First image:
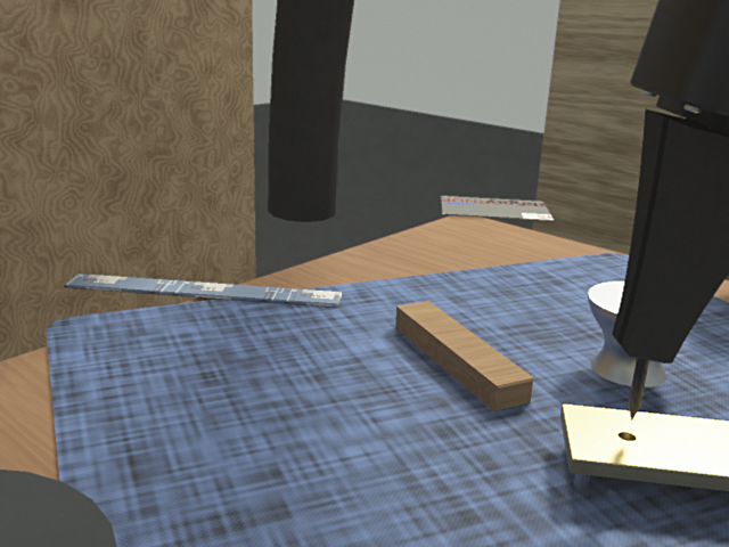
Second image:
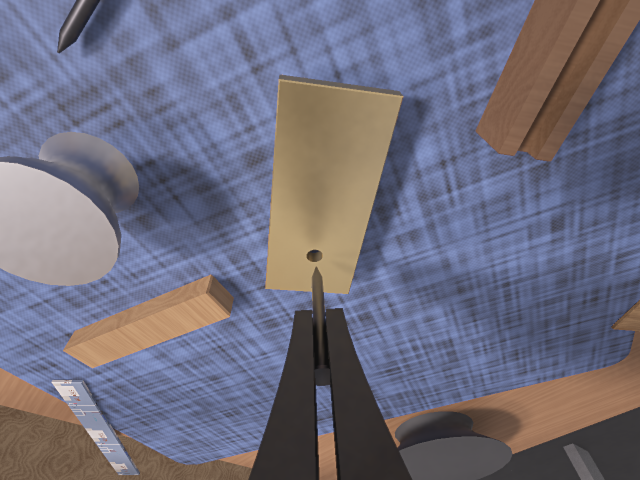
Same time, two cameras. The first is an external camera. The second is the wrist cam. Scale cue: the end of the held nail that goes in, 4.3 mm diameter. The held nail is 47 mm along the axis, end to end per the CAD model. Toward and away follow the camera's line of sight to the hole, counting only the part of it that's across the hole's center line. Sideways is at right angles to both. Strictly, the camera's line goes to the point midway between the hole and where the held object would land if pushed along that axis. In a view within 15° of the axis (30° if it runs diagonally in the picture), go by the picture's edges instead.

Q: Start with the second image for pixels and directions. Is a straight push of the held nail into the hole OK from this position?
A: Yes. It's lined up and straight, so guide it straight in.
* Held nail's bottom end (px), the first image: (631, 420)
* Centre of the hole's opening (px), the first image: (627, 436)
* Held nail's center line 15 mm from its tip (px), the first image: (638, 383)
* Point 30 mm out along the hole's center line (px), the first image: (640, 363)
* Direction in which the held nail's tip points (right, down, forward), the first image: [-0.04, 0.93, 0.35]
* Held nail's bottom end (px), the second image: (316, 266)
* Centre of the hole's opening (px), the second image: (314, 255)
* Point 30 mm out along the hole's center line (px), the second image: (317, 313)
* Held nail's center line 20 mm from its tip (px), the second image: (318, 305)
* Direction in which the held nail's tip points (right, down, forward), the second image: [-0.05, -0.62, 0.78]
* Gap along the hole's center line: 7.0 mm
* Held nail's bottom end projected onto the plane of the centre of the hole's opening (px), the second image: (315, 255)
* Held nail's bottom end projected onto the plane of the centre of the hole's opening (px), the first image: (628, 437)
